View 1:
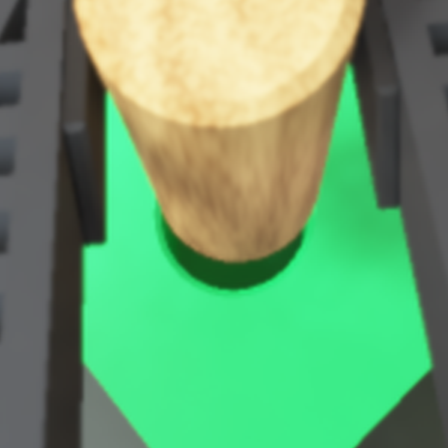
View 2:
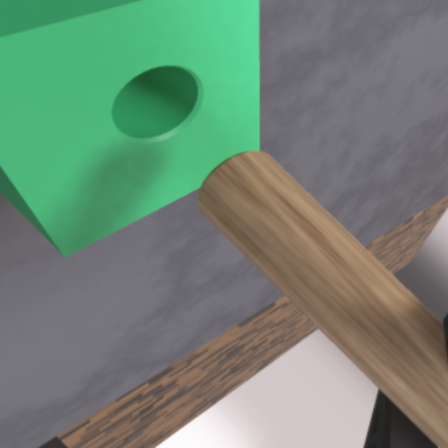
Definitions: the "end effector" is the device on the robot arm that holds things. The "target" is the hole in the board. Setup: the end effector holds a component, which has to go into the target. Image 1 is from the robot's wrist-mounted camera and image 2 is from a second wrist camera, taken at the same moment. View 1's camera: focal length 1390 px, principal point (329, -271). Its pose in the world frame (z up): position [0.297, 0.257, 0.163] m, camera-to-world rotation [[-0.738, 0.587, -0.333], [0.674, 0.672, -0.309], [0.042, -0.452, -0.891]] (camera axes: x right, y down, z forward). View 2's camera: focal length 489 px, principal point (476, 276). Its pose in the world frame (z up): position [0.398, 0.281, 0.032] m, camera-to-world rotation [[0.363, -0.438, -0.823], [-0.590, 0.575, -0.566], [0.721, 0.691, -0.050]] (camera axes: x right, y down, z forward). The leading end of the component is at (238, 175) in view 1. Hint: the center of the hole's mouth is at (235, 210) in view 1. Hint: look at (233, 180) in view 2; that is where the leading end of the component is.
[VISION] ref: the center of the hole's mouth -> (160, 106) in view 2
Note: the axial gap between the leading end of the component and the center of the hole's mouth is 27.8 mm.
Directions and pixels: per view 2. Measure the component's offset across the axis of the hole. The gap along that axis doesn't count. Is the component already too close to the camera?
No
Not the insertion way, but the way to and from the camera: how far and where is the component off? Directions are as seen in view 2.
1.2 mm too far from the camera
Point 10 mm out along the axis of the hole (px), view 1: (234, 200)
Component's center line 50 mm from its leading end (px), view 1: (231, 99)
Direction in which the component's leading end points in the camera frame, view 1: [-0.04, 0.45, 0.89]
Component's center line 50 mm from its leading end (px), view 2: (366, 311)
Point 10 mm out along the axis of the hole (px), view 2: (186, 131)
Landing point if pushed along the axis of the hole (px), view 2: (161, 109)
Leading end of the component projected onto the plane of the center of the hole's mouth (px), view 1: (241, 204)
